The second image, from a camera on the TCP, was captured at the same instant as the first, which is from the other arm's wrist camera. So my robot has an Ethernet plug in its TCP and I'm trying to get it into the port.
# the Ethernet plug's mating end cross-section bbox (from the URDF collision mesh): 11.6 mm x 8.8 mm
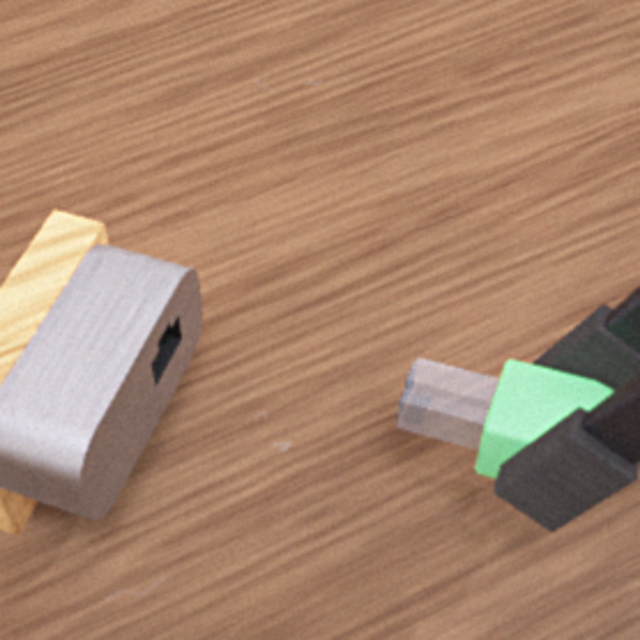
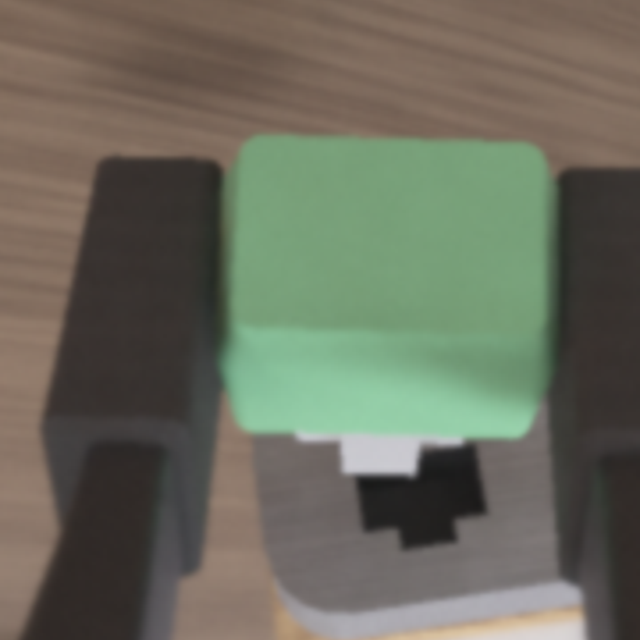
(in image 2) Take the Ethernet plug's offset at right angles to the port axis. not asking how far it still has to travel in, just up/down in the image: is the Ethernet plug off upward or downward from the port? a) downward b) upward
a

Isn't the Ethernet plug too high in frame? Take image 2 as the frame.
No

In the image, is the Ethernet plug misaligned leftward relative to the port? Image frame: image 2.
Yes

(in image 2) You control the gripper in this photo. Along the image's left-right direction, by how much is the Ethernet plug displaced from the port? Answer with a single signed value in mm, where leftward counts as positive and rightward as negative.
+4.2 mm

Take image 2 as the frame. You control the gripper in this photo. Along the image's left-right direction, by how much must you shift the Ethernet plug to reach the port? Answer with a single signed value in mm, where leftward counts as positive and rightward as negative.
-4.2 mm

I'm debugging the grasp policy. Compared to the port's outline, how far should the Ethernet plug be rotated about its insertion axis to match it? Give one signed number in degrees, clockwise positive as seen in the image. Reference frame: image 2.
-10°

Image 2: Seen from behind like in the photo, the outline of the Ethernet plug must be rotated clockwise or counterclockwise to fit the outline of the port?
counterclockwise

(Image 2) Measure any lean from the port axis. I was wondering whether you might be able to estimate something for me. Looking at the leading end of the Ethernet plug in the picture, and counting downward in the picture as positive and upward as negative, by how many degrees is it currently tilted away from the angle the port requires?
-2°

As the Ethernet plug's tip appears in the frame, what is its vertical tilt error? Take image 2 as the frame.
Tip tilted up

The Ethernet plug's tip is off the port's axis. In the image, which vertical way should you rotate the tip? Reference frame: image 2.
Down
